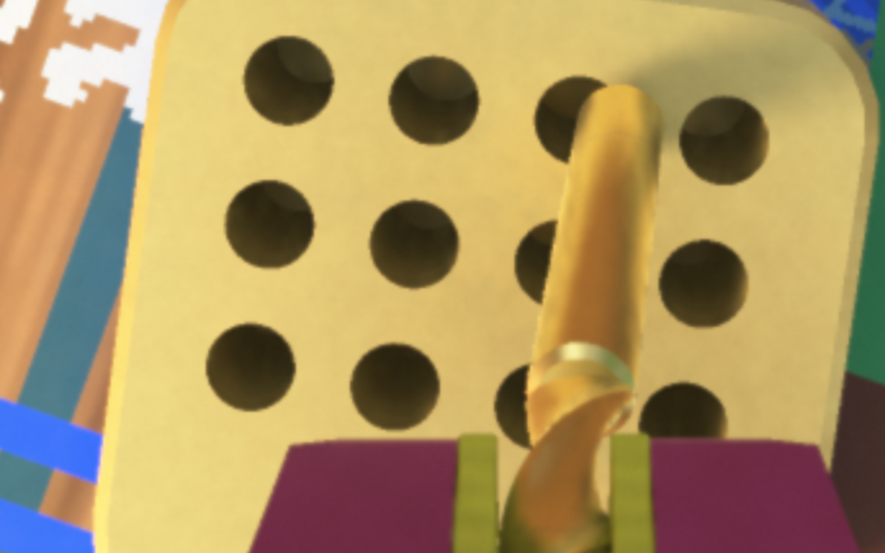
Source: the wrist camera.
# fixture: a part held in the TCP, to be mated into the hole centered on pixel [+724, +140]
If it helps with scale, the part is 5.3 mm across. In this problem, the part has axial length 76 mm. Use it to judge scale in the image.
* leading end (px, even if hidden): (621, 122)
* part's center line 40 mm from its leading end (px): (571, 459)
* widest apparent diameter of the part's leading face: 70 px
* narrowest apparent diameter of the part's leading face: 64 px
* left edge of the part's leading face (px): (586, 121)
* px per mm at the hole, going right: 16.4
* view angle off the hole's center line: 9.9°
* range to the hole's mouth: 15.7 cm

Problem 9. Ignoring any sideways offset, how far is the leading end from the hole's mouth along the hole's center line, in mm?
Unclear from nearly end-on: about 0 to 7 mm. A look from the side would help.
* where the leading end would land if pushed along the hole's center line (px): (621, 120)

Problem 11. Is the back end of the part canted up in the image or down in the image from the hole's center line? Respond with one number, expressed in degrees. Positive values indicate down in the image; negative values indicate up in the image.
+13.9

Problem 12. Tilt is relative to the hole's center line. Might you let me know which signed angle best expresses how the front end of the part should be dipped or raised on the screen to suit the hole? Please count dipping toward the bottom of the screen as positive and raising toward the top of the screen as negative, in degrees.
+13.9°

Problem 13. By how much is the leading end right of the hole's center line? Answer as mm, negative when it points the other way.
-6

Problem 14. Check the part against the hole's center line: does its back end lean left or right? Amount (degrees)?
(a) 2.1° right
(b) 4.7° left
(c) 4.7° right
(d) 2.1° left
b

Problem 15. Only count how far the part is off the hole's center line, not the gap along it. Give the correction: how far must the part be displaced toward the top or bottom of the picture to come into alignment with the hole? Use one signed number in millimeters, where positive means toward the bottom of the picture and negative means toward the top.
+1 mm

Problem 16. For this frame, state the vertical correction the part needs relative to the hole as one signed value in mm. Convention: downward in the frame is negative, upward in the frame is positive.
-1 mm
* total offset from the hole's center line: 6 mm
